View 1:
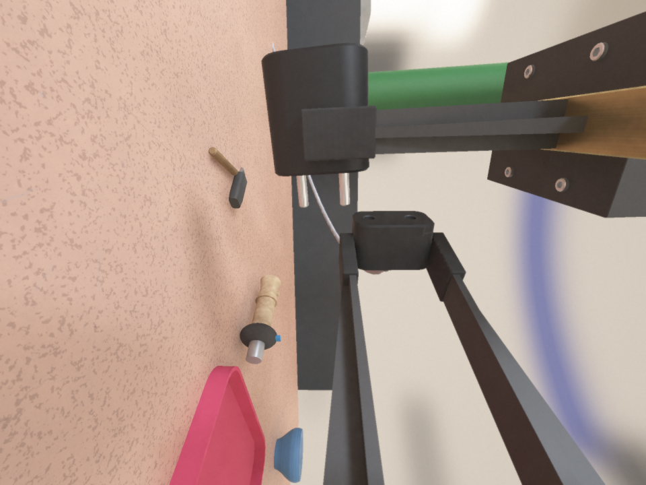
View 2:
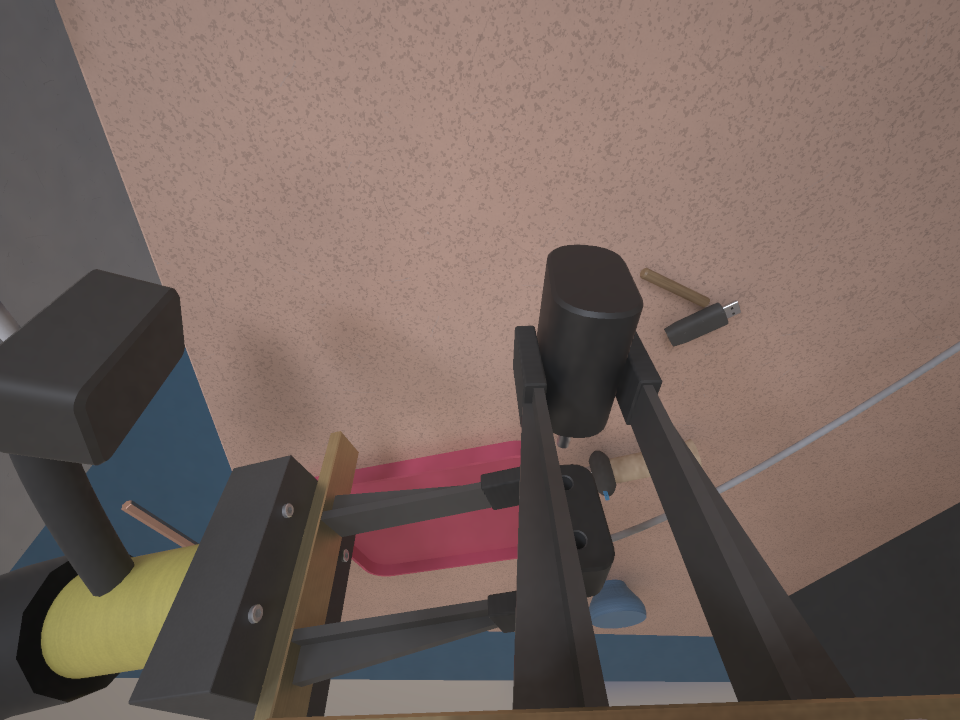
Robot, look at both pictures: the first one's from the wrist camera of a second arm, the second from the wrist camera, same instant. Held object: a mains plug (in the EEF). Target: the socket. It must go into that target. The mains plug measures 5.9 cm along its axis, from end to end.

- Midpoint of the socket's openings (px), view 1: (390, 217)
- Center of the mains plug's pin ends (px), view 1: (324, 205)
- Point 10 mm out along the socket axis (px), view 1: (392, 195)
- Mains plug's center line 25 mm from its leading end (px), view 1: (320, 148)
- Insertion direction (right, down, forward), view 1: [0.01, 0.91, 0.41]
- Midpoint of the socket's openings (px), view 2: (570, 509)
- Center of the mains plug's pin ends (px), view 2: (560, 423)
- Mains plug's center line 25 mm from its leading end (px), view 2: (571, 370)
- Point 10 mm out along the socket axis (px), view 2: (574, 493)
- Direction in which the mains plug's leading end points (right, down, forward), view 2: [-0.02, 0.78, 0.63]
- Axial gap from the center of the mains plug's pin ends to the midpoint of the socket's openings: 5.1 mm
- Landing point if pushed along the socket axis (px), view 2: (559, 432)
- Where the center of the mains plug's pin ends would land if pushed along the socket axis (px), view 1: (324, 216)
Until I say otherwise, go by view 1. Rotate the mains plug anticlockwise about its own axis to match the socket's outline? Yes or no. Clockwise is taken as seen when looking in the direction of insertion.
Yes
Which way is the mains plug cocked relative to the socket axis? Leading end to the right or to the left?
Right
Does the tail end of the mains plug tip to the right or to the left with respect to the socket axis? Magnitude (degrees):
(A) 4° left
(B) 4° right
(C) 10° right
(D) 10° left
A
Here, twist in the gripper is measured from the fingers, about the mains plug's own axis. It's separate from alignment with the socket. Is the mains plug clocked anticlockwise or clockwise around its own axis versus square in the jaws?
Clockwise
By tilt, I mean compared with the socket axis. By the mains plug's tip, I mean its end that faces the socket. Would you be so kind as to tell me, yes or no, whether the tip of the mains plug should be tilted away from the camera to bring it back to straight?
Yes
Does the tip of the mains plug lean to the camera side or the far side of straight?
It leans to the camera side, by 4°.
